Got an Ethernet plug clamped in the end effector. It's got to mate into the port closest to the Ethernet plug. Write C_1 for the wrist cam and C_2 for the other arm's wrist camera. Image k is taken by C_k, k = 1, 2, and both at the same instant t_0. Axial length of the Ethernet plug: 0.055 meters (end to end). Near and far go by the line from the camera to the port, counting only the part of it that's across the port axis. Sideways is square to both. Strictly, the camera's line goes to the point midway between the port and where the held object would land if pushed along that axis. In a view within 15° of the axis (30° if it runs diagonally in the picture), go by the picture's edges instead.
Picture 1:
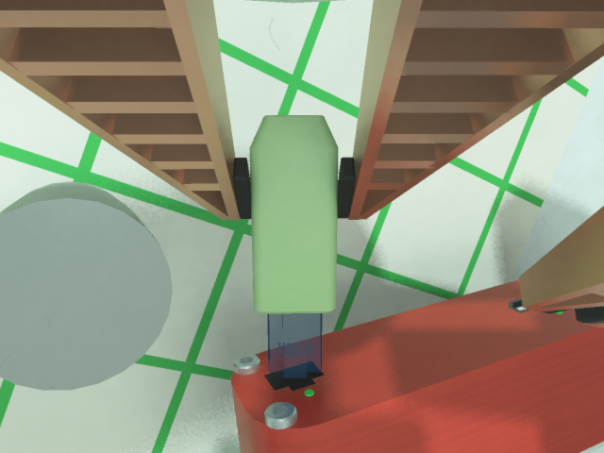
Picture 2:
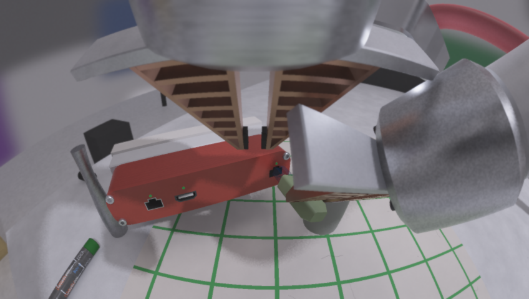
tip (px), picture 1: [295, 365]
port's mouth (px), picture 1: [293, 375]
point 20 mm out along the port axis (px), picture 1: [286, 295]
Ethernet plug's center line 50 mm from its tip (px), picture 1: [294, 140]
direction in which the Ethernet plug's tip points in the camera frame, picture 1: [0.00, 0.97, 0.25]
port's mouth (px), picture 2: [275, 172]
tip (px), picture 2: [279, 171]
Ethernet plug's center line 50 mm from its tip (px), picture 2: [314, 212]
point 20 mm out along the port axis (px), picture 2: [289, 185]
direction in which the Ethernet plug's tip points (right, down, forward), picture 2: [-0.36, -0.44, 0.82]
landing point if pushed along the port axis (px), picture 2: [276, 168]
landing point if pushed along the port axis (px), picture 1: [296, 382]

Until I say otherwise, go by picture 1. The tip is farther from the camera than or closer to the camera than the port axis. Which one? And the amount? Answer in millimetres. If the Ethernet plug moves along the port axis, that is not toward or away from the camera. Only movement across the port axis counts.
closer, 3.3 mm

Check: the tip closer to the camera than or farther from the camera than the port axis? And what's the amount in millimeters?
closer, 3.3 mm

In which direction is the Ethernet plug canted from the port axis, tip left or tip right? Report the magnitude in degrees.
left, 5°

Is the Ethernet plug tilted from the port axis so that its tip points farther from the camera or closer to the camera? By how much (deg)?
0°

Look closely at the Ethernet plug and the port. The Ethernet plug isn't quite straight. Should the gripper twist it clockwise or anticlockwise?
anticlockwise

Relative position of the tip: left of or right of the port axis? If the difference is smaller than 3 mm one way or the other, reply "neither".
neither
